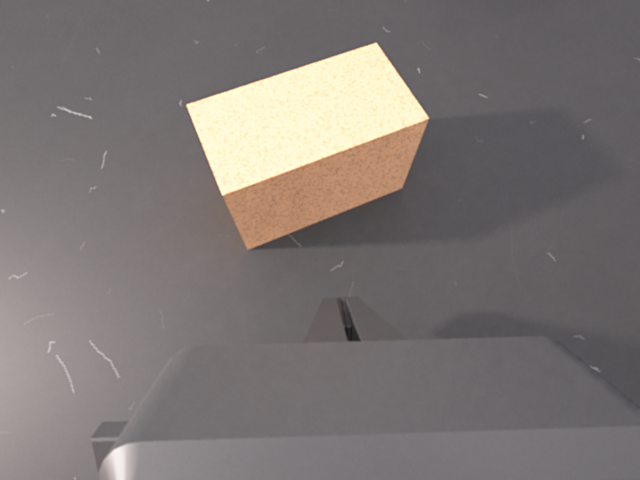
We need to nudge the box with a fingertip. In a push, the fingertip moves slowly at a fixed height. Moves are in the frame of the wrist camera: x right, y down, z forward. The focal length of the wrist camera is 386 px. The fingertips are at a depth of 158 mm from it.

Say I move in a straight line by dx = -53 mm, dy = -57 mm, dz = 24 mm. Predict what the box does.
It slides, and turns clockwise by about 30° (seen from above).

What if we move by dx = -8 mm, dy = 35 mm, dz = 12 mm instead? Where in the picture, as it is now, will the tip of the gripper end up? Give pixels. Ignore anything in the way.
(320, 385)
